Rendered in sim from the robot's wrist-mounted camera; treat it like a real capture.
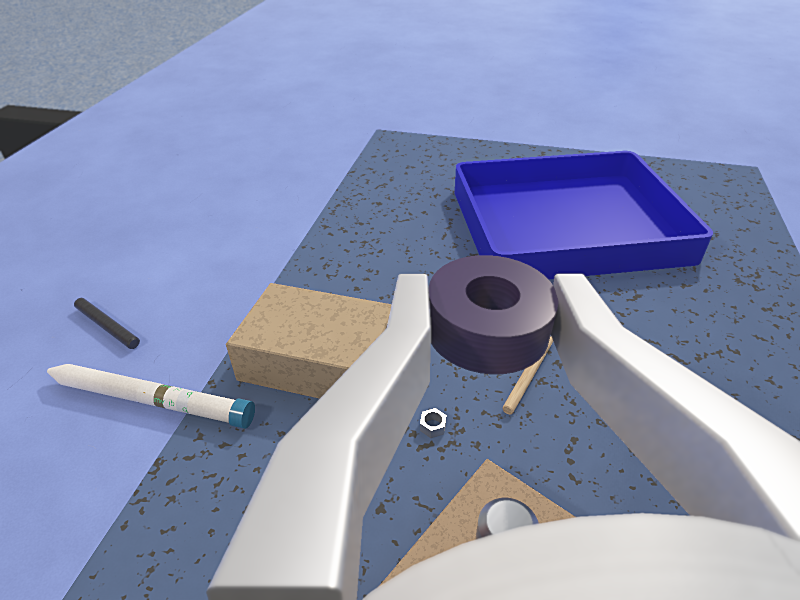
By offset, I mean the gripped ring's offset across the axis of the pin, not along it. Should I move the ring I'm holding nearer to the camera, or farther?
I should move it nearer.
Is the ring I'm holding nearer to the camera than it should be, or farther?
It's farther than it should be.
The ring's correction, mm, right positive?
11.2 mm
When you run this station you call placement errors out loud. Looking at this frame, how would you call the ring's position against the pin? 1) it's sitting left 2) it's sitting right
1
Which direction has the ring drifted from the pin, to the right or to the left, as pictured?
It has drifted to the left.
